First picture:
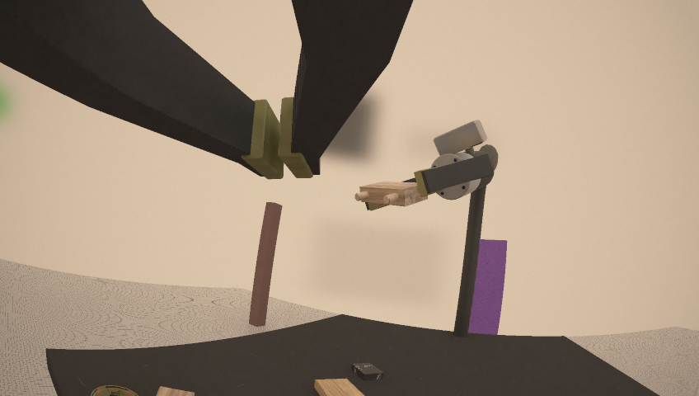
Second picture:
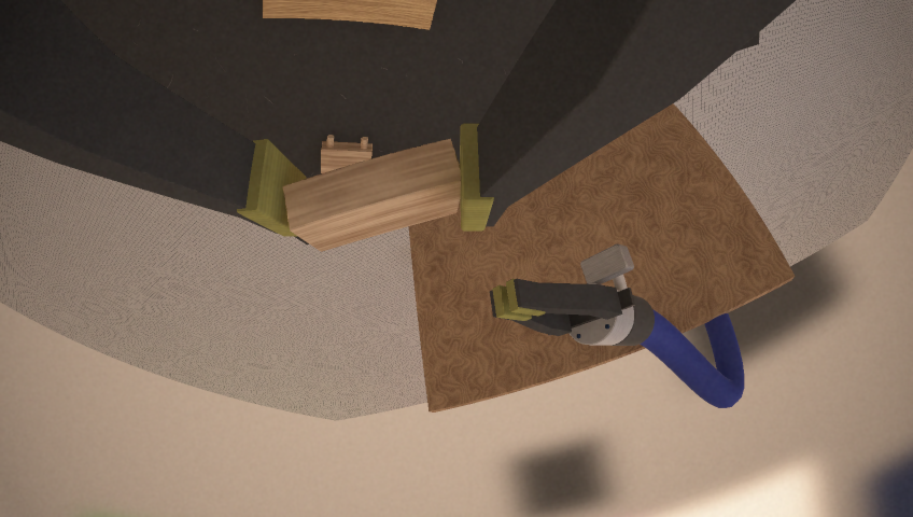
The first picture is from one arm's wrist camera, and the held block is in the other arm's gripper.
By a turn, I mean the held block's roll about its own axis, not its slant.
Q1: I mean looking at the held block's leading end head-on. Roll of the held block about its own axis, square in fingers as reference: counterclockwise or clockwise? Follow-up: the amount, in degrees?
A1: clockwise, 16 degrees

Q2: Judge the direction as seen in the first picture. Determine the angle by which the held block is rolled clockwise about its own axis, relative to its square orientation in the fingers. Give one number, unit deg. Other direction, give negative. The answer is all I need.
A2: 16

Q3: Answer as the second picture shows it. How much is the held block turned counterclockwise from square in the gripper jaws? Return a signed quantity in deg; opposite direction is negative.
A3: 16

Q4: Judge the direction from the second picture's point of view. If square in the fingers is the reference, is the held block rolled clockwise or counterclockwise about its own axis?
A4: counterclockwise
